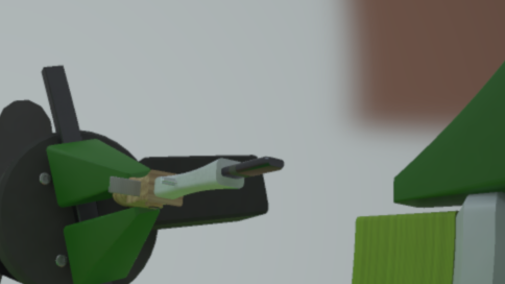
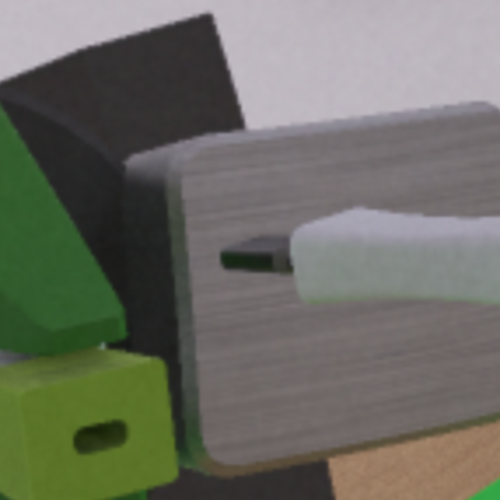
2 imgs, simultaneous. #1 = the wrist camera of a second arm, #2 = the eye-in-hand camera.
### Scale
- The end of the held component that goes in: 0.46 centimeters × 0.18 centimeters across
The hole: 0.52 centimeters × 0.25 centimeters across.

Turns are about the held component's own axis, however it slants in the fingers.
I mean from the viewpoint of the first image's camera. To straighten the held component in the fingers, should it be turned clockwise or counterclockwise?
Counterclockwise
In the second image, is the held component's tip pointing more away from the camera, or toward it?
Away
